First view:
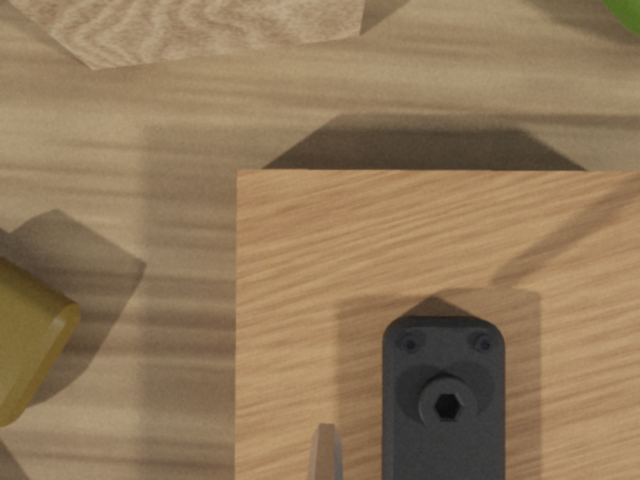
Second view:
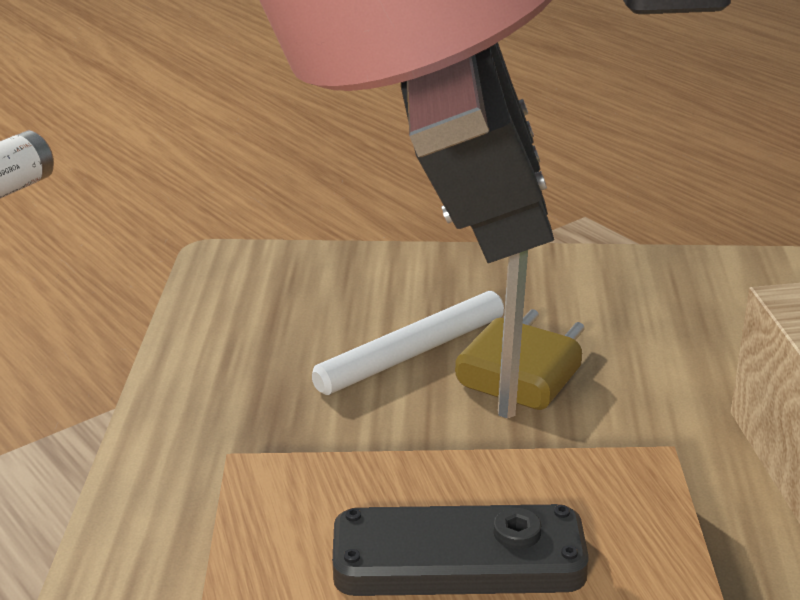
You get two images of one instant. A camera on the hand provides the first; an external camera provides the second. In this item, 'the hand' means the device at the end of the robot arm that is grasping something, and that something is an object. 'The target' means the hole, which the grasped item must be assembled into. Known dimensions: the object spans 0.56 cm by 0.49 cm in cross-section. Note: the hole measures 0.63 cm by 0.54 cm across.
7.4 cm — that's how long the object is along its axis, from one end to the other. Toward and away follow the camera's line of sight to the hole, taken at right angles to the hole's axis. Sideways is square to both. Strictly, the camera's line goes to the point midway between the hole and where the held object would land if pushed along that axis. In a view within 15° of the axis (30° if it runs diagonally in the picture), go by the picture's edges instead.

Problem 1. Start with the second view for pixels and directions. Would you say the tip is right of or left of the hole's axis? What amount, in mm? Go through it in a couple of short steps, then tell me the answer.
Tip at (506, 413), hole at (517, 522)
Gap along the axis ≈ 17.2 mm
Pushed straight in, it lands at (504, 460)
Its miss has a component of 15.6 px left
Scale that way ≈ 3.51 px/mm
Offset = 15.6 / 3.51 = 4.4 mm
Answer: left, 4.4 mm
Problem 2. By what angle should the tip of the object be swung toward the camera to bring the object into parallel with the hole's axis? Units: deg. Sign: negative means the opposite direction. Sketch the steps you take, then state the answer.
If it were straight, the object would be seen about 54° from end-on
It's seen about 55° from end-on
Its back end leans 55 - 54 = 1° away from the camera, so its tip points toward the camera
Answer: -1
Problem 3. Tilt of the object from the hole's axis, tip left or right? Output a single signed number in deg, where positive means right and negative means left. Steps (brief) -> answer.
Tip at (506, 413)
50 mm back along its center line: (517, 261)
If it were straight, that would be at (512, 263)
The difference has a component of 5.4 px right
At about 3.74 px/mm, that's 5.4 / 3.74 = 1.4 mm
Its back end leans asin(1.4 / 50) = 2° that way, so its tip points left
Answer: -2
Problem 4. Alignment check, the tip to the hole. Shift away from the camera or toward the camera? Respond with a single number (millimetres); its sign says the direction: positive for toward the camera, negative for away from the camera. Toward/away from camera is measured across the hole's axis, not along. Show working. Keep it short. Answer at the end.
The second view: tip at (506, 413), hole at (517, 522)
The first view: tip at (326, 435), hole at (448, 406)
Let g be the gap along the axis, d the offset away from the second view's camera, and s the offset to the right in the second view
s ≈ -4.5 mm
In the second view it looks 30.7 mm out along the axis: 0.75 g + 0.66 d + 0.01 s = 30.7
In the first view it looks -10.5 mm out along the axis: 0.31 g - 0.69 d - 0.65 s = -10.5
Solving: g = 17.1 mm, d = 27.1 mm
Answer: 27.1
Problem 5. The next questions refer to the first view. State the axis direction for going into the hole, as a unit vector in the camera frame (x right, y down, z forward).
[-0.01, 0.02, 1.00]
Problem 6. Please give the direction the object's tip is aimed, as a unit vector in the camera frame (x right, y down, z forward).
[0.01, 0.05, 1.00]
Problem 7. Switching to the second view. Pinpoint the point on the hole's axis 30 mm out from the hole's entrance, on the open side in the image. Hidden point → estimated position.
(521, 435)
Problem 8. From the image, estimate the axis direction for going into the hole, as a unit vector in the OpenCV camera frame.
[0.01, 0.86, 0.52]
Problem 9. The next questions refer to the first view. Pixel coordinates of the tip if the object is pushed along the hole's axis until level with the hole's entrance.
(325, 412)
